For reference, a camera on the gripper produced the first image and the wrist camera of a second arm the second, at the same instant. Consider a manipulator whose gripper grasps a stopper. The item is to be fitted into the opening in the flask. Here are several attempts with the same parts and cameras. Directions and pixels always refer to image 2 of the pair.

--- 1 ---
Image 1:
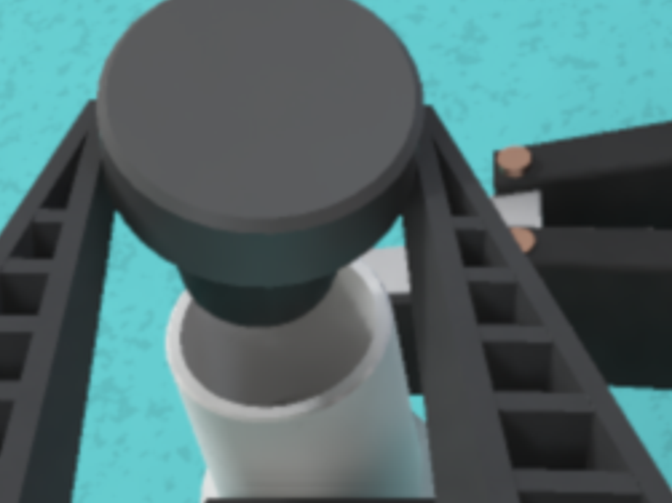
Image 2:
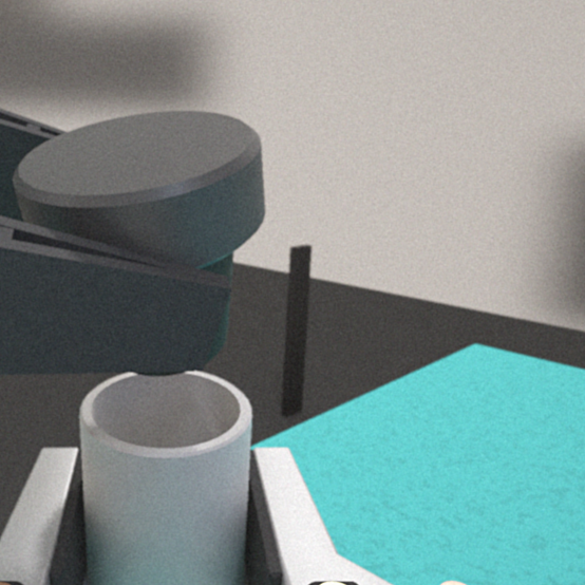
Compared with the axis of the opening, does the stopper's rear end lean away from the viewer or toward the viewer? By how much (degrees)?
toward, 12.2°
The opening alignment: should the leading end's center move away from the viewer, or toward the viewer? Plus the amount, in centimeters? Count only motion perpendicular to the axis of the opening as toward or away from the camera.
0.0 cm
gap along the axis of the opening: 1.2 cm

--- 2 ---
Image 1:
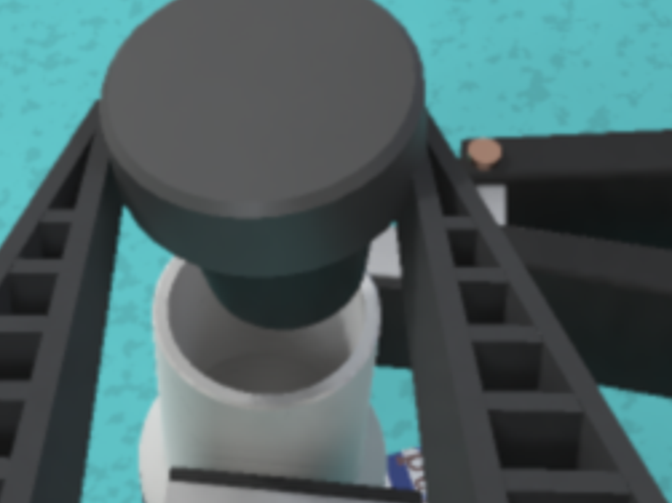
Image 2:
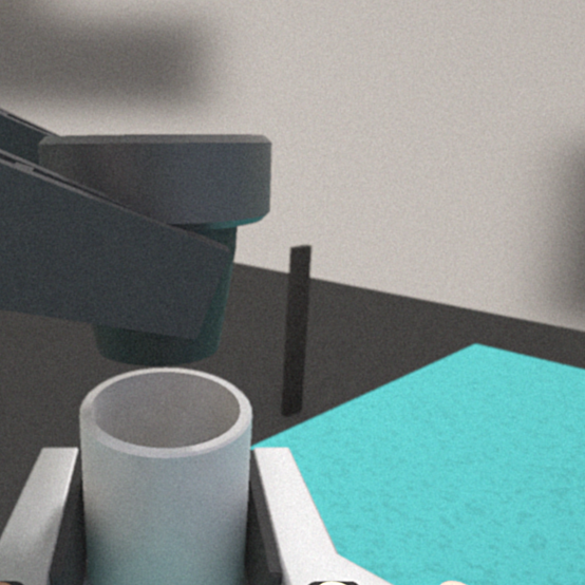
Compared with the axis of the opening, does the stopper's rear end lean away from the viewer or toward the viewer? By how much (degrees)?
away, 6.3°
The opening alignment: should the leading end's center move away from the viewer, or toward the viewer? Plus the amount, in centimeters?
away, 0.2 cm
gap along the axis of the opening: 1.1 cm

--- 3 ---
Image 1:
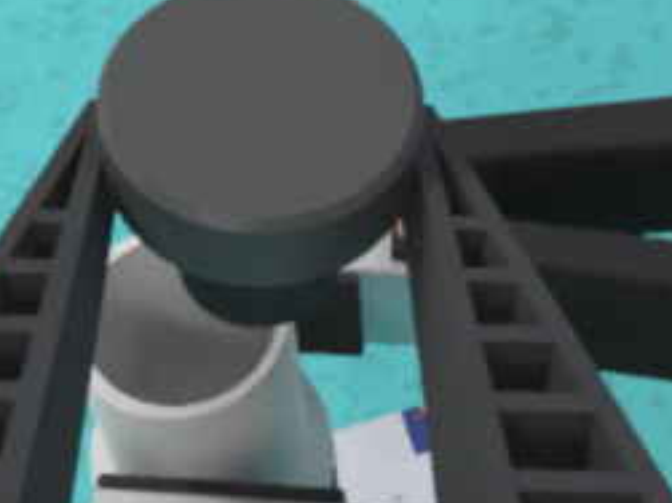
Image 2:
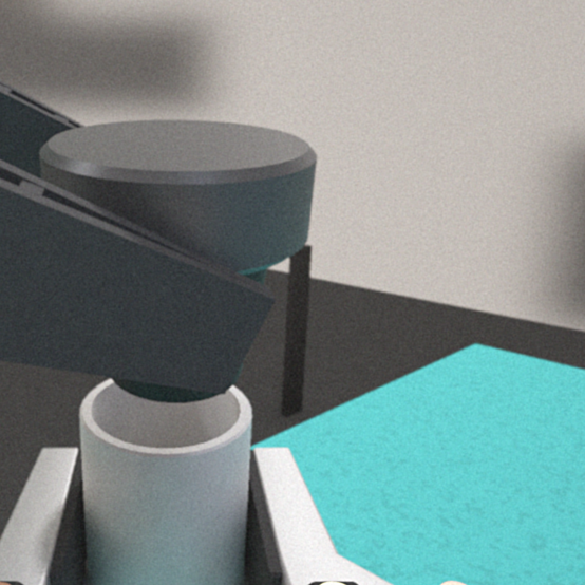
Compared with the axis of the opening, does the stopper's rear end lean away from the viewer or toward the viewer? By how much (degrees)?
toward, 5.0°
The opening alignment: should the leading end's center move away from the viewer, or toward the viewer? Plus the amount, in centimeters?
away, 1.0 cm
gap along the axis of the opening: 1.2 cm

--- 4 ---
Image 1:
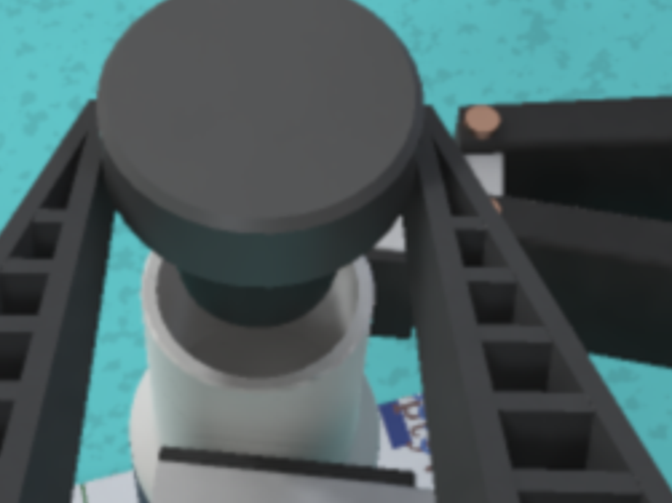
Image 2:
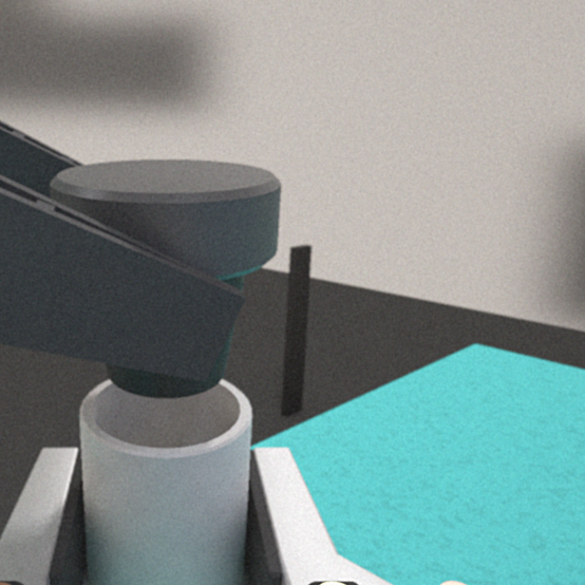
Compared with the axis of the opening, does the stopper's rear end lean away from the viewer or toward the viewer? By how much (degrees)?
0.0°
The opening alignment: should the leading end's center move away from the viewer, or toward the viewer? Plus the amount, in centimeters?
0.0 cm
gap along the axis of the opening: 0.6 cm

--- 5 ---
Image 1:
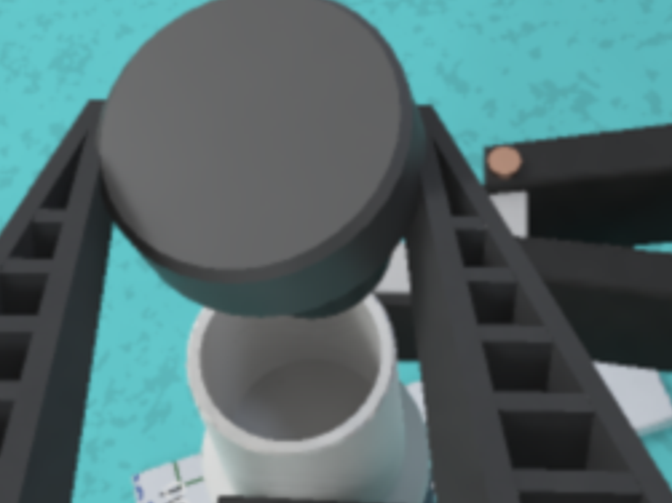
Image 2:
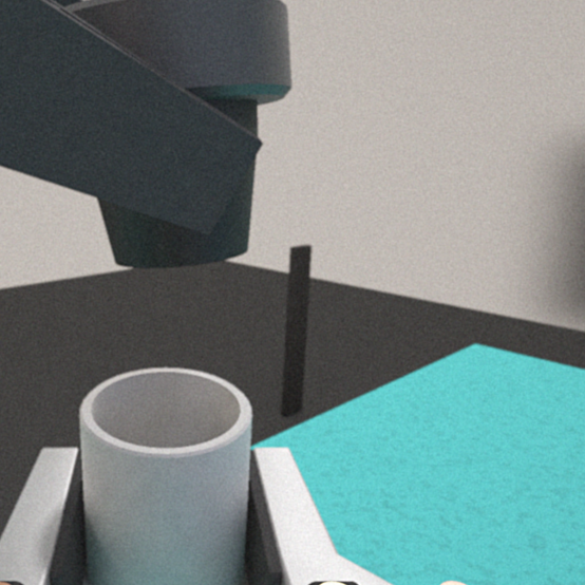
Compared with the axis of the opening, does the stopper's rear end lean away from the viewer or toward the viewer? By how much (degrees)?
away, 7.3°
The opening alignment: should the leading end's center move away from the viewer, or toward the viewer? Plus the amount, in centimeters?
away, 0.6 cm
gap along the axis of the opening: 2.6 cm
